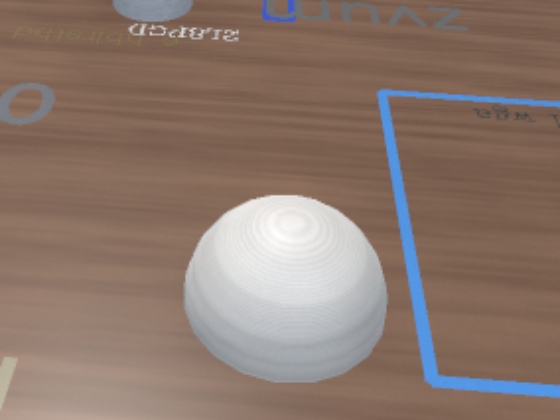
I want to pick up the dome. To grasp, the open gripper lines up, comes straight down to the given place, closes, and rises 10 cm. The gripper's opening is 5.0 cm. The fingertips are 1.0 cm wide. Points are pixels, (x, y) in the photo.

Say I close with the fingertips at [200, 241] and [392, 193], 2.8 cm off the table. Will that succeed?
No.
